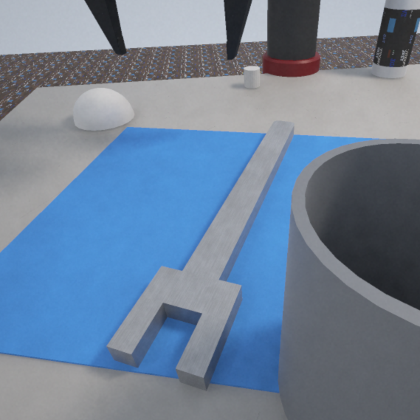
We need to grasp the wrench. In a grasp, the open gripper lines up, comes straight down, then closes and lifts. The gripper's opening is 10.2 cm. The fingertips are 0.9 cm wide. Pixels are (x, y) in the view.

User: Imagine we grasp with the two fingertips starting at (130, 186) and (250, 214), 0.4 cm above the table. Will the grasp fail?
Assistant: Yes
